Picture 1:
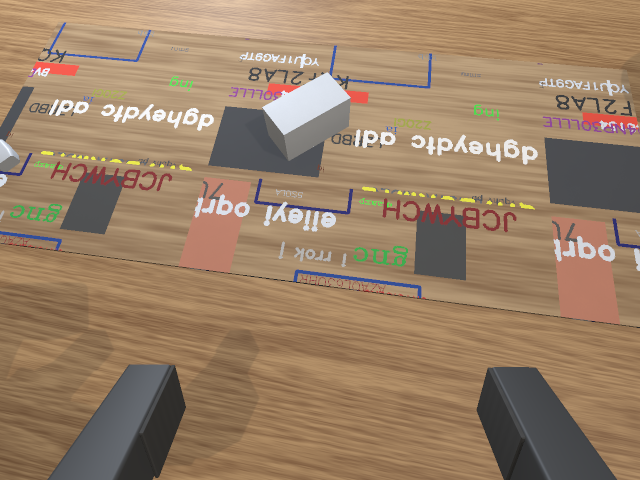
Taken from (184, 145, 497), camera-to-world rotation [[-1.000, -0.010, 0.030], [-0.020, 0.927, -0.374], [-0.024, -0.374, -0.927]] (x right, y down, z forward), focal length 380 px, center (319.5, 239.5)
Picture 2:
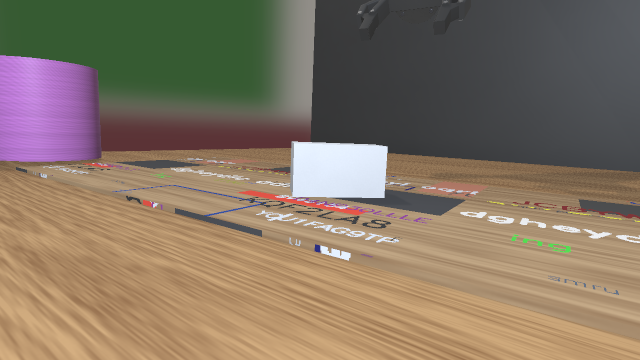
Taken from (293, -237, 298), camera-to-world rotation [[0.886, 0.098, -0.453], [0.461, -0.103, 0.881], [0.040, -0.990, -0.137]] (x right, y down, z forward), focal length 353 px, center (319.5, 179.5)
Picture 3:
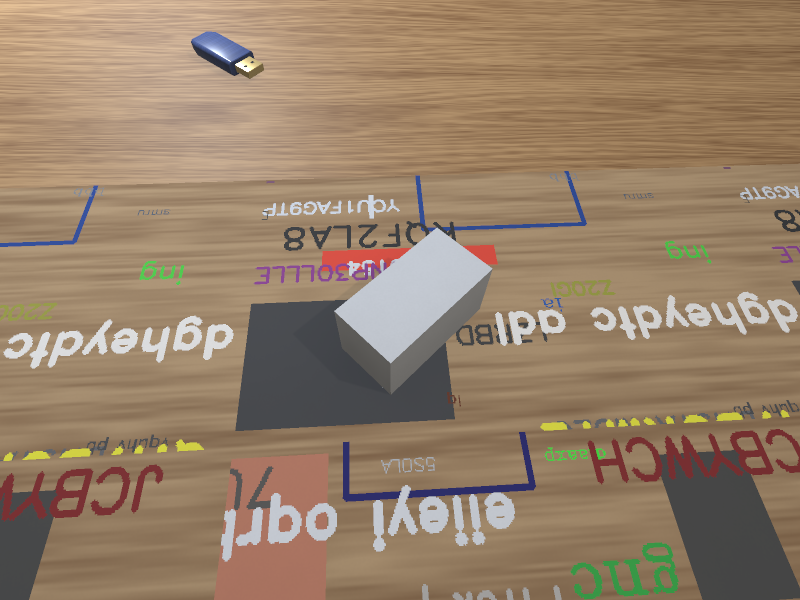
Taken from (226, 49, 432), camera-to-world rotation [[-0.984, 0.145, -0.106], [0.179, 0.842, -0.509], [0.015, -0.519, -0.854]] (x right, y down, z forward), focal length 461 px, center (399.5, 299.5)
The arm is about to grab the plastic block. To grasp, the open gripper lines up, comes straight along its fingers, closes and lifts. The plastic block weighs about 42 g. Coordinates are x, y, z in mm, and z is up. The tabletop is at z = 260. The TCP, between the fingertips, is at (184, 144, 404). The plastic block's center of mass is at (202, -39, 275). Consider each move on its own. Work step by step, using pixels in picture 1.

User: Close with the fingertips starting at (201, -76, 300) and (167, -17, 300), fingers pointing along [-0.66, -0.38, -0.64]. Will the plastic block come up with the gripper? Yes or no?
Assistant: Open fingertips: (308, 50) and (359, 118)
Their height above the table: 40 mm
Way in: clear.
Between the pads: nothing. They close 6 mm to the side of it.
Answer: No

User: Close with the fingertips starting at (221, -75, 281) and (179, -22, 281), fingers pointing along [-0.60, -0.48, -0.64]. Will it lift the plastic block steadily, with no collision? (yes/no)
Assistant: Open fingertips: (283, 73) and (339, 131)
Their height above the table: 21 mm
Way in: clear.
The fingers overlap it by 23 mm from their tips.
Width at the pads: 28 mm
Once gripped, the pads press on it head-on.
Weight: about 42 g
Center of mass: (307, 117)
The pads can hold that.
Answer: yes

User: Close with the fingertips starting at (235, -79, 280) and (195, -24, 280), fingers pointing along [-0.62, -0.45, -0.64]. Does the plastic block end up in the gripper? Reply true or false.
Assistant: Open fingertips: (265, 71) and (316, 131)
Their height above the table: 20 mm
Way in: clear.
The fingers overlap it by 25 mm from their tips.
Width at the pads: 27 mm
Once gripped, the pads press on it head-on.
Weight: about 42 g
Center of mass: (307, 117)
The pads can hold that.
Answer: true

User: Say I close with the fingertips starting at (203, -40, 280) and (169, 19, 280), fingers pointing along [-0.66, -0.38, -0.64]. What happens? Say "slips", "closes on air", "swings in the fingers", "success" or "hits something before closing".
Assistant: Open fingertips: (306, 112) and (355, 184)
Their height above the table: 20 mm
Way in: a finger hits the plastic block at (275, 113).
Answer: hits something before closing

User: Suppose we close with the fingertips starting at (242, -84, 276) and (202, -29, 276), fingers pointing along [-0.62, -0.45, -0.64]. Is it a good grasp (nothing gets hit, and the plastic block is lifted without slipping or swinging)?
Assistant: Open fingertips: (257, 70) and (307, 129)
Their height above the table: 16 mm
Way in: a finger hits the plastic block at (283, 135).
Answer: No

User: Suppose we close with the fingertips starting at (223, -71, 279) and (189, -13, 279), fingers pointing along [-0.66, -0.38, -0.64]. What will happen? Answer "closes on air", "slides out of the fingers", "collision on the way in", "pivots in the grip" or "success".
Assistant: Open fingertips: (281, 79) and (325, 145)
Their height above the table: 19 mm
Way in: clear.
The fingers overlap it by 26 mm from their tips.
Width at the pads: 28 mm
Once gripped, the pads press on it head-on.
Weight: about 42 g
Center of mass: (307, 117)
The pads can hold that.
Answer: success

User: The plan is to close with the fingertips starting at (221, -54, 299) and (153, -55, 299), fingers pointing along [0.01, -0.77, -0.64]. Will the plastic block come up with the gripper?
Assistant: Open fingertips: (279, 76) and (380, 75)
Their height above the table: 39 mm
Way in: clear.
Between the pads: nothing. They close 5 mm to the side of it.
Answer: No.

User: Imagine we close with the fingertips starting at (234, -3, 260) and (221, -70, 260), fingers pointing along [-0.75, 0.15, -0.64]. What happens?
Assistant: Open fingertips: (263, 171) and (287, 99)
Their height above the table: 0 mm
Way in: a finger hits the table at (249, 171).
Answer: A finger hits the table on the way in.
